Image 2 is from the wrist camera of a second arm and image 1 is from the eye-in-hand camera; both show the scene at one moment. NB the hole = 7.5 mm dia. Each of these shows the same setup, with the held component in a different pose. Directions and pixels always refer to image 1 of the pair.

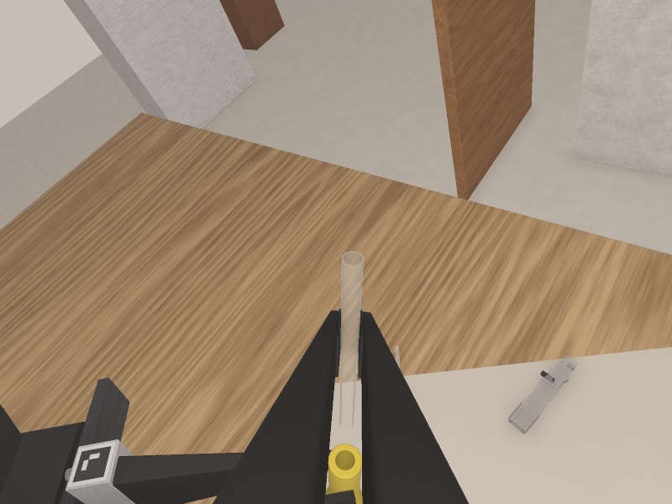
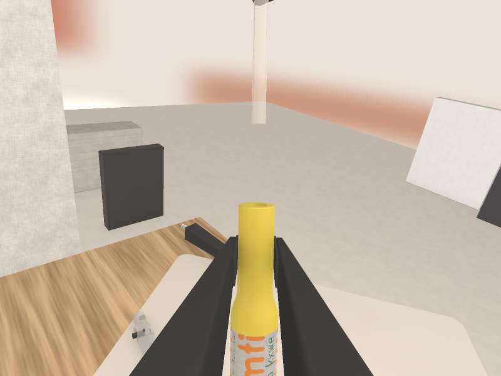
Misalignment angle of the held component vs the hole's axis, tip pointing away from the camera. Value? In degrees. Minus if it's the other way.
0
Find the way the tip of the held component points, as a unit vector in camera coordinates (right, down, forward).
[0.00, 0.75, 0.66]

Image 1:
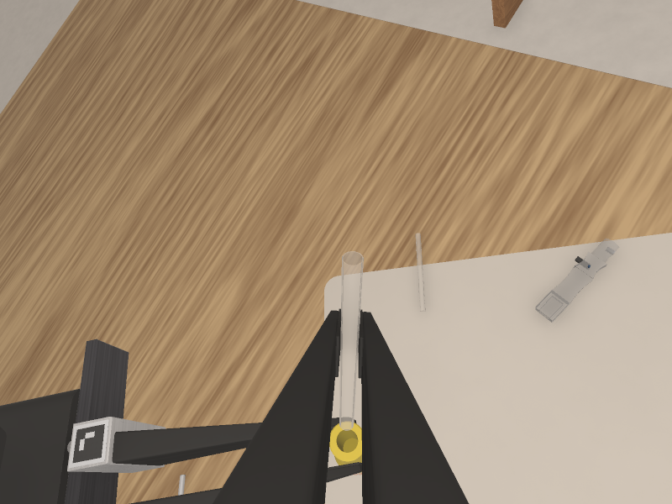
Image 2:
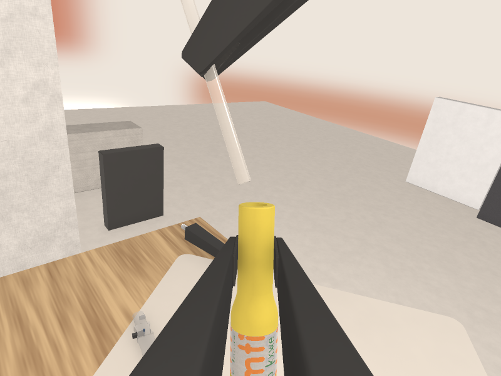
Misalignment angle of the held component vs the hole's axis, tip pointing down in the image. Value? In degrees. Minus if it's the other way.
20
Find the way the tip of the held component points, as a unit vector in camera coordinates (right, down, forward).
[0.00, 0.75, 0.66]

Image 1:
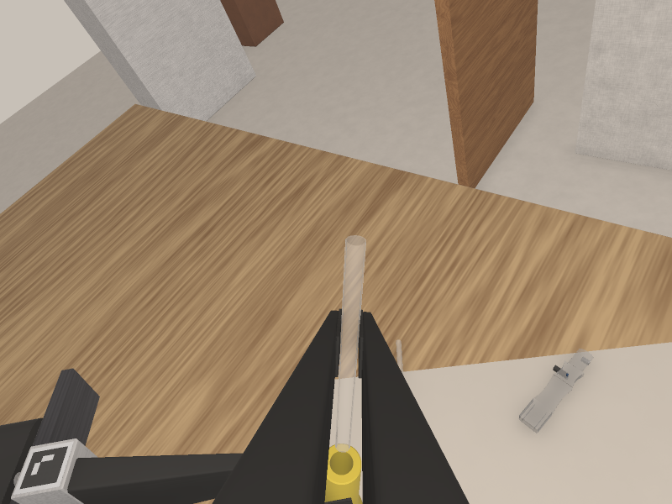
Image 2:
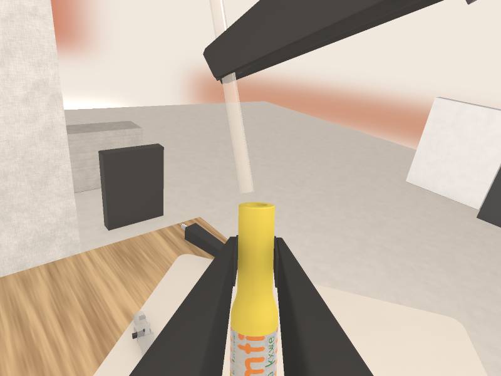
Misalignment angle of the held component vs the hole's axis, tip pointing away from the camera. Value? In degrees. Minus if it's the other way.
-11
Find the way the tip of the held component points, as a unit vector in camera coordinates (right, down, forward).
[-0.03, 0.86, 0.52]
